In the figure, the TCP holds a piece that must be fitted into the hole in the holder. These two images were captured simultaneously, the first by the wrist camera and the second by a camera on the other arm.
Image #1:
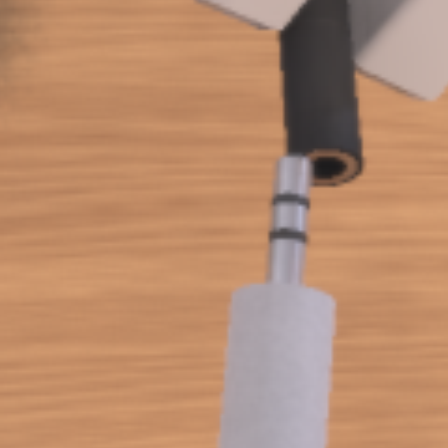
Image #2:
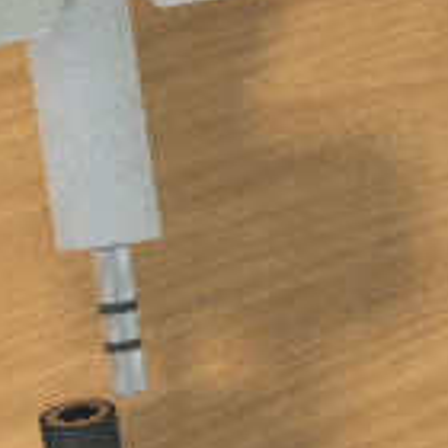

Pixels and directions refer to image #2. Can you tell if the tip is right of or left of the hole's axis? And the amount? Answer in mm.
right, 5 mm

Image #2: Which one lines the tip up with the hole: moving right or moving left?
left

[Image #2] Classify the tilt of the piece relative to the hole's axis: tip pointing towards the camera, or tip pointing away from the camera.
towards

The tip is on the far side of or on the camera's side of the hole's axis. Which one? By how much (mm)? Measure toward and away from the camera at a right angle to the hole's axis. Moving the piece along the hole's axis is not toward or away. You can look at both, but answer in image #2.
camera's side, 2 mm

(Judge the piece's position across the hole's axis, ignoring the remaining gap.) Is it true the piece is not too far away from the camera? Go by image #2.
Yes

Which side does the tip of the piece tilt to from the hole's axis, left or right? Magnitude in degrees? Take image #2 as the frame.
left, 1°

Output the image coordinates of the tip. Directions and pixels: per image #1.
(293, 159)

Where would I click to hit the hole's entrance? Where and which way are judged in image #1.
(325, 167)

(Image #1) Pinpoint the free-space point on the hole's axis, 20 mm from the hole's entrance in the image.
(339, 353)

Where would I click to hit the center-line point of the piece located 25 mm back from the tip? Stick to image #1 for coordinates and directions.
(274, 418)

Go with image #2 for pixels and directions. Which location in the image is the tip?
(129, 394)

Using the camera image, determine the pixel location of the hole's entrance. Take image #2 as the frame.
(77, 413)

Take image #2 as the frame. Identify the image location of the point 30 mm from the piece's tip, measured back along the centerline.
(83, 69)

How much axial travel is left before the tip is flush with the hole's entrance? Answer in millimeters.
2 mm

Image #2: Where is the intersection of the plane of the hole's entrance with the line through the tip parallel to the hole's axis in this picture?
(132, 412)

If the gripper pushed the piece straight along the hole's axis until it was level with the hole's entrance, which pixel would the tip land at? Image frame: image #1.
(292, 144)

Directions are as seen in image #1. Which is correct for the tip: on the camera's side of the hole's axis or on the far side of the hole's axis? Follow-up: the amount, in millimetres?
camera's side, 5 mm
